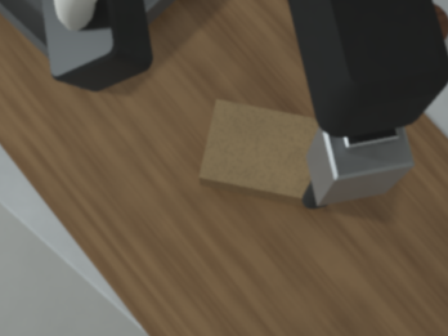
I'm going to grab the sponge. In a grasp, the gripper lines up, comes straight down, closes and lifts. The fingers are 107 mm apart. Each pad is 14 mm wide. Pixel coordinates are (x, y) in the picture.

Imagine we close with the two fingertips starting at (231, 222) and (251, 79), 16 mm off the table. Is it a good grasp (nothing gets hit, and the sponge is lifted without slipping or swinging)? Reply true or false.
true
